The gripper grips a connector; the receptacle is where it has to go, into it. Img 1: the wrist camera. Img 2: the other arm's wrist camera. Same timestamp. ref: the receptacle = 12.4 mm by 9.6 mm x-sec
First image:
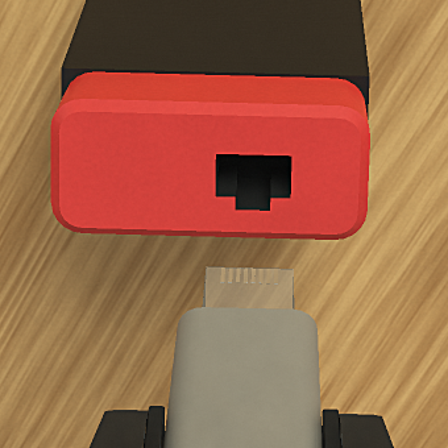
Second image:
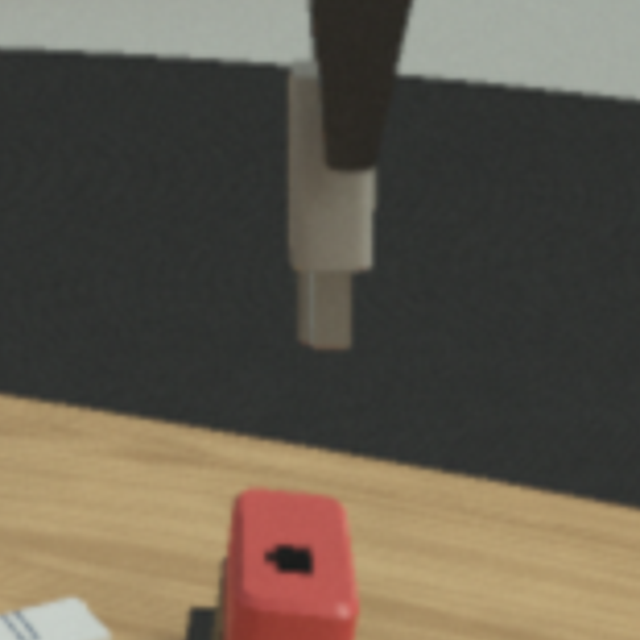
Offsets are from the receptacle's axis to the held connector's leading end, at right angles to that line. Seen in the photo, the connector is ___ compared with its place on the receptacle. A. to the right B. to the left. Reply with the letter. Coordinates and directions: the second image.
A
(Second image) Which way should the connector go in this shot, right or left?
It should go left.
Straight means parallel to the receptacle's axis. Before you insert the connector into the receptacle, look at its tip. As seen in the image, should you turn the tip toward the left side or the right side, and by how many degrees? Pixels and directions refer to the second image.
The left side, 7 degrees
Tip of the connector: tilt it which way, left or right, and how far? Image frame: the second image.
7° to the left
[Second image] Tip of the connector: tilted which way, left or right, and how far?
7° to the right
